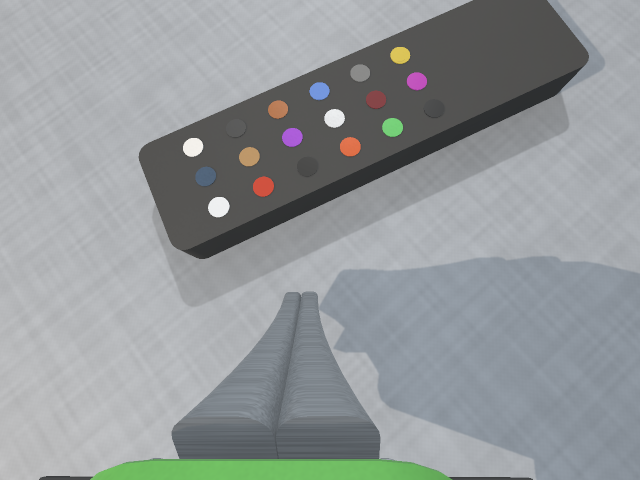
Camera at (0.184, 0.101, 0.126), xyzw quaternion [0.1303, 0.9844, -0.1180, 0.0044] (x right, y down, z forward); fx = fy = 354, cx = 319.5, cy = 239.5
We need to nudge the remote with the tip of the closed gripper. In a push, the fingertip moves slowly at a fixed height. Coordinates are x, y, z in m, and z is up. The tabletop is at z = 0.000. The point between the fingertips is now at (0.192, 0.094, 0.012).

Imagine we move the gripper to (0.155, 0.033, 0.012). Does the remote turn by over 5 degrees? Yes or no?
Yes

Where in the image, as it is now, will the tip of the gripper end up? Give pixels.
(359, 113)

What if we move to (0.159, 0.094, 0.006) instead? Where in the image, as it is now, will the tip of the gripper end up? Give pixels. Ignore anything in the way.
(399, 281)

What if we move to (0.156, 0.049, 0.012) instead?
(371, 153)
